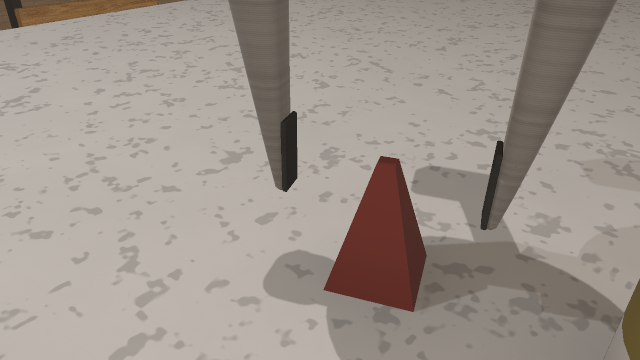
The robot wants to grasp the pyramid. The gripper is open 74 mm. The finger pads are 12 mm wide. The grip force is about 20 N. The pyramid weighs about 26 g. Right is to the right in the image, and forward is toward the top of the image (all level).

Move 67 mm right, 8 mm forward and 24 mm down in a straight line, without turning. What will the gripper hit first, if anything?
The pyramid
